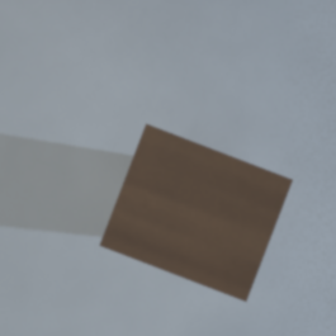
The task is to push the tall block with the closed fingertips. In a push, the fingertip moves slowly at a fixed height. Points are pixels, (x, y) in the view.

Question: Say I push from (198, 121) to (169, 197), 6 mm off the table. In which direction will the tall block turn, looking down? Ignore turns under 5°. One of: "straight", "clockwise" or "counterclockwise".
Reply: counterclockwise

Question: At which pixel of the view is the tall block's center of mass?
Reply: (192, 207)

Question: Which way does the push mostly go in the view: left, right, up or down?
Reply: down
